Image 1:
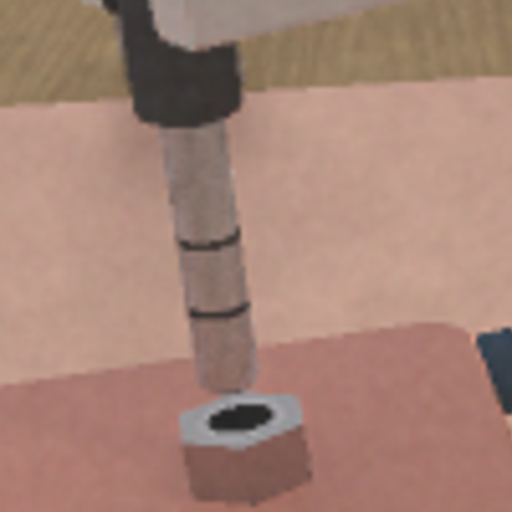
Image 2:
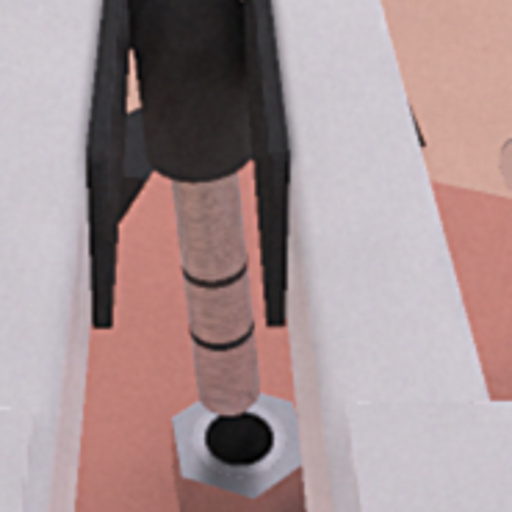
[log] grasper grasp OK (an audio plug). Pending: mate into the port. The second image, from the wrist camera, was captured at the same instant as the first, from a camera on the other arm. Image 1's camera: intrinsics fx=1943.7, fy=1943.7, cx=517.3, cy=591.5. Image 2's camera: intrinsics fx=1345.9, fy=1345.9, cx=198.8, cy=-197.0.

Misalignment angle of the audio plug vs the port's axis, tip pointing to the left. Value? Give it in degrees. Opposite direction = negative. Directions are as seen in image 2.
-5.4
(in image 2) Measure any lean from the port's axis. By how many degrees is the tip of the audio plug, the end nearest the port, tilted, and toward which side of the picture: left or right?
5.4° to the right
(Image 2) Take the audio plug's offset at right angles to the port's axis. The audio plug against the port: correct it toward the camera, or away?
toward the camera
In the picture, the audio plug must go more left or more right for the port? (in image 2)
More right
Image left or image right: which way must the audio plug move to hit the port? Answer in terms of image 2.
Image right
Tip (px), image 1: (229, 385)
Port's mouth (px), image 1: (240, 418)
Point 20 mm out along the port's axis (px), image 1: (208, 238)
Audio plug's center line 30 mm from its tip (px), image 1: (188, 107)
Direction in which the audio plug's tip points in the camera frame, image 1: [0.05, 0.82, 0.57]
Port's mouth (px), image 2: (239, 438)
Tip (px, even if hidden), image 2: (230, 397)
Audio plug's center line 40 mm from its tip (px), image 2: (190, 55)
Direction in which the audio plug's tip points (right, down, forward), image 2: [0.10, 0.93, 0.36]
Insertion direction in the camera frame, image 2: [0.00, 0.93, 0.36]
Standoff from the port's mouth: 4 mm
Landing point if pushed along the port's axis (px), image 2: (229, 431)
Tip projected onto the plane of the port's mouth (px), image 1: (236, 424)
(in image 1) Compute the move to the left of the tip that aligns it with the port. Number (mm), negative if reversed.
0
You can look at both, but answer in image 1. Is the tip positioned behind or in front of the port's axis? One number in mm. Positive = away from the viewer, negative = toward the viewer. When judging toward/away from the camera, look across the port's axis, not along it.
-1
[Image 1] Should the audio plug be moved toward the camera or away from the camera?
away from the camera
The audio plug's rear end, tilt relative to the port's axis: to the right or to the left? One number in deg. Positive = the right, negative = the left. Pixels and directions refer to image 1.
1.7
